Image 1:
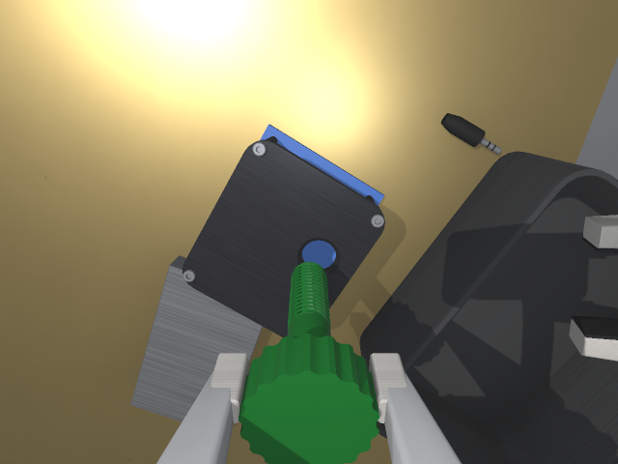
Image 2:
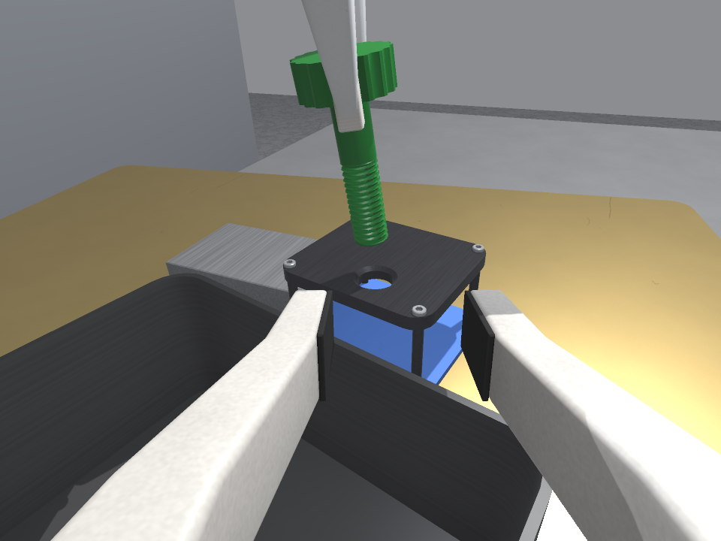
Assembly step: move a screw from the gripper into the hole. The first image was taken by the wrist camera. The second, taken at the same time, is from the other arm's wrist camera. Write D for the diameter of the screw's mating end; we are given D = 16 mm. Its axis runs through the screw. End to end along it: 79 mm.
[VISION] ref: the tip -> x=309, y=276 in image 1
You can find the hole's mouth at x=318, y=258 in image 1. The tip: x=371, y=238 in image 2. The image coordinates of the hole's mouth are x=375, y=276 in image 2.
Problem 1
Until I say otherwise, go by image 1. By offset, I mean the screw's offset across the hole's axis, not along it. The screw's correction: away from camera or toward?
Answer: Toward the camera.
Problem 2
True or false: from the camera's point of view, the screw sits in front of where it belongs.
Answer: False
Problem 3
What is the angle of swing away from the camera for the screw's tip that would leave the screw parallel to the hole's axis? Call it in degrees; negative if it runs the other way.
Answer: 7
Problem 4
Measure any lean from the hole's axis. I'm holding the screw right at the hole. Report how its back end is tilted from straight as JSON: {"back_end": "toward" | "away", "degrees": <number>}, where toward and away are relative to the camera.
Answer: {"back_end": "away", "degrees": 7}
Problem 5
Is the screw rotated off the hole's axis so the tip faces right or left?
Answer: Left
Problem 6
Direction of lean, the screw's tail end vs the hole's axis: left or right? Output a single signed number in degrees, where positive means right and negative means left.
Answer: 3
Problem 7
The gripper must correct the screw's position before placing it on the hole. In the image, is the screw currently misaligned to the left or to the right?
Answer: To the left
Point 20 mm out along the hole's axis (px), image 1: x=317, y=274
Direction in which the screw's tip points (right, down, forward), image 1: [0.00, -0.41, 0.91]
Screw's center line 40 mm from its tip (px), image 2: x=357, y=155
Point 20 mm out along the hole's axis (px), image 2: x=374, y=239
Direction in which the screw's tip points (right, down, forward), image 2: [0.15, 0.82, 0.55]
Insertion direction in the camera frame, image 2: [0.02, 0.86, 0.52]
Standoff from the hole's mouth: 18.7 mm
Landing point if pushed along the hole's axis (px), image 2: x=372, y=272
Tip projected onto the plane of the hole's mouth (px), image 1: x=311, y=261
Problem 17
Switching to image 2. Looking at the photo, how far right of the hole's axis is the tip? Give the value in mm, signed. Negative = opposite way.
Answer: -1.4
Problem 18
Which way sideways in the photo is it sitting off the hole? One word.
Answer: left
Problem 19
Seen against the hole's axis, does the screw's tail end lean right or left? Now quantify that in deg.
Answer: Left, 7 degrees
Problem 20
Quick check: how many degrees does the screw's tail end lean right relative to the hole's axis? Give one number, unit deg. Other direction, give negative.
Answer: -7
